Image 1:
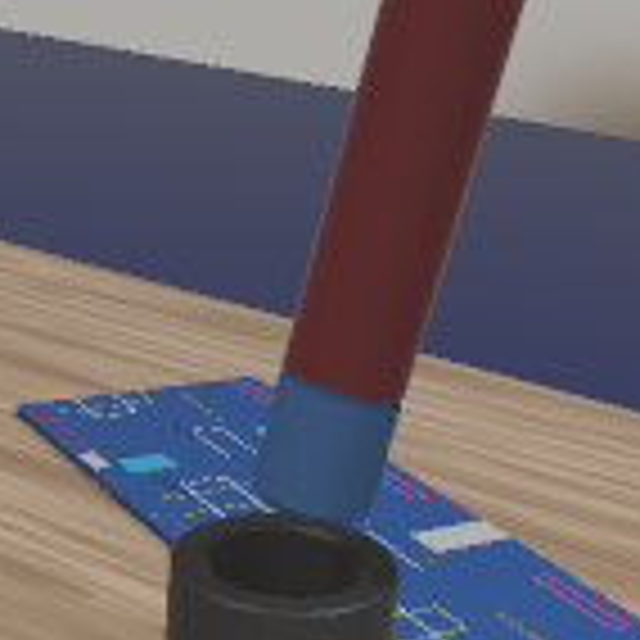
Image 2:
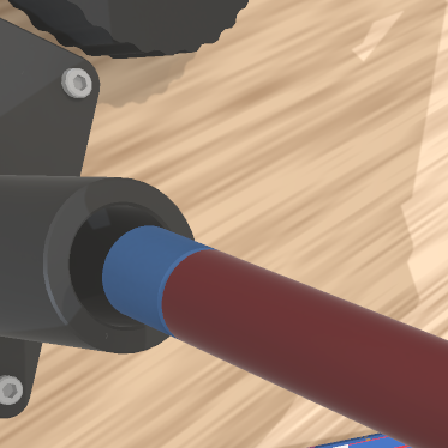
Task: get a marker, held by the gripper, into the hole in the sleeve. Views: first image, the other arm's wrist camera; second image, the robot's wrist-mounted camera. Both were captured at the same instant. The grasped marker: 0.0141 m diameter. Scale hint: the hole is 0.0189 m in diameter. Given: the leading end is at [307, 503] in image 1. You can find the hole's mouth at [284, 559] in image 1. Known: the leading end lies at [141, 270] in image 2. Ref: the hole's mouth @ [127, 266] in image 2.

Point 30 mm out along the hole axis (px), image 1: [306, 310]
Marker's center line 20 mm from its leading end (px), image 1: [356, 333]
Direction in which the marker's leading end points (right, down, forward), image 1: [-0.25, 0.90, 0.36]
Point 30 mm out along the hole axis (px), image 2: [258, 278]
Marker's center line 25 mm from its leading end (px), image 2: [251, 317]
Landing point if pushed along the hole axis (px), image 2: [105, 267]
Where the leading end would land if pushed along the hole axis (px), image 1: [301, 572]

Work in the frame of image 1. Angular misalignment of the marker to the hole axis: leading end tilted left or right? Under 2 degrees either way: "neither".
Left

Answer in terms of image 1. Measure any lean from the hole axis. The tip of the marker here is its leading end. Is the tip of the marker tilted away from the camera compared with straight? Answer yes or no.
no

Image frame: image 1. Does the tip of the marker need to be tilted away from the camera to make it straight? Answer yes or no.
yes

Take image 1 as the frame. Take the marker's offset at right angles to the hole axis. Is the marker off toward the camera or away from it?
toward

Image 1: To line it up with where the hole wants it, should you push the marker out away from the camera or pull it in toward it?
Push out
